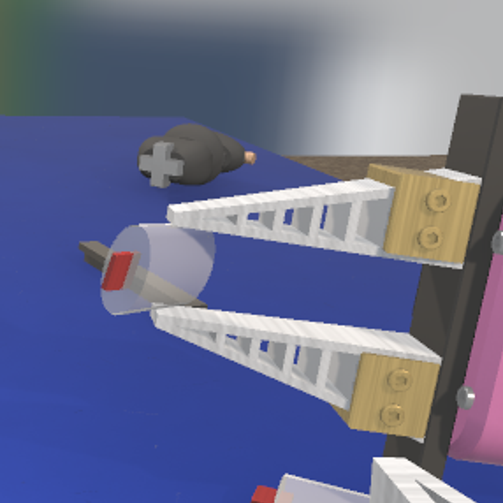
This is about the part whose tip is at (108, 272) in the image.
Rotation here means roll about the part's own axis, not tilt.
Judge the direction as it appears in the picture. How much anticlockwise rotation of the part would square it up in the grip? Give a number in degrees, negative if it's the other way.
10
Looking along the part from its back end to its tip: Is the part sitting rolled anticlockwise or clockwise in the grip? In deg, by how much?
anticlockwise, 10 degrees
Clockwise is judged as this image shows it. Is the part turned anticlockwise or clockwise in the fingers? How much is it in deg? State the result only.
clockwise, 10 degrees
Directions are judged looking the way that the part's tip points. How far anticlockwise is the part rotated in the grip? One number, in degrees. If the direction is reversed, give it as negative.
10
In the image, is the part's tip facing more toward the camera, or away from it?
toward
